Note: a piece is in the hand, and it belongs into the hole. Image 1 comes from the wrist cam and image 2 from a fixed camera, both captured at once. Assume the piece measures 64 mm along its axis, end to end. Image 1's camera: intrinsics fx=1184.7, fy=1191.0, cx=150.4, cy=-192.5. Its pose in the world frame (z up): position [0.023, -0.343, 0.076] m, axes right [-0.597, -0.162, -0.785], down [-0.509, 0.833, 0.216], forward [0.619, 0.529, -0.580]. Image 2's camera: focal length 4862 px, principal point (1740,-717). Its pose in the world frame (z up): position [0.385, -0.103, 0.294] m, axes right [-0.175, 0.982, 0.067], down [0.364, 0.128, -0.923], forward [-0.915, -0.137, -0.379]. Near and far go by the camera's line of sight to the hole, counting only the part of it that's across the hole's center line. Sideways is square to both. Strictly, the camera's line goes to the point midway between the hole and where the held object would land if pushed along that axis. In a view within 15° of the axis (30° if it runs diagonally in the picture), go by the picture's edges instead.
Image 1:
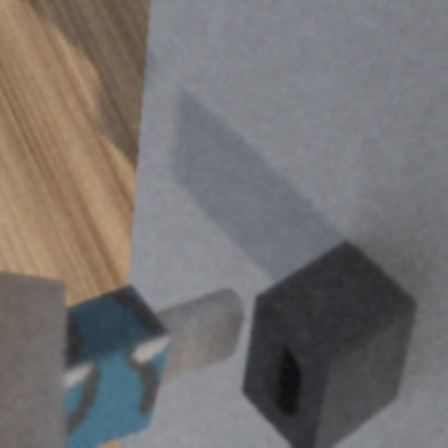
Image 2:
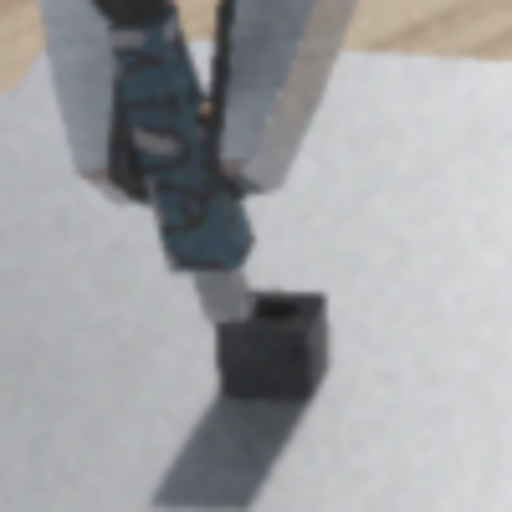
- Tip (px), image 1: (229,323)
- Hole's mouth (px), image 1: (283,379)
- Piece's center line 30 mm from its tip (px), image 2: (146,38)
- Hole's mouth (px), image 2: (270,309)
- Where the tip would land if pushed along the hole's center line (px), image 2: (230,329)
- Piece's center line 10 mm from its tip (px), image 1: (84,375)

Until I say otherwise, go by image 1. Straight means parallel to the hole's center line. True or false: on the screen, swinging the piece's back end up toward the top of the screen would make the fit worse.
True

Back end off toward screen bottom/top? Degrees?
Toward screen top, 9°
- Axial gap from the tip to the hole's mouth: 1.6 mm

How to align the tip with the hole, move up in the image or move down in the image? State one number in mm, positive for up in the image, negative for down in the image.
-4.1

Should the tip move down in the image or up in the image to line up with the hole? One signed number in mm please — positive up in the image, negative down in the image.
-4.1
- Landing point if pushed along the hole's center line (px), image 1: (249,310)
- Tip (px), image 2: (229,313)
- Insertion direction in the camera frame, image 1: [0.79, -0.22, 0.58]
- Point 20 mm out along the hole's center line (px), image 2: (259,117)

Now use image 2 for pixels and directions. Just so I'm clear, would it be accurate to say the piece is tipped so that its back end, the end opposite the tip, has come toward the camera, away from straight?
Yes

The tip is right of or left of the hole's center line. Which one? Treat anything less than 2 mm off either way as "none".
Left

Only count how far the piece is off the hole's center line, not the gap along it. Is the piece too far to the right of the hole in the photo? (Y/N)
N
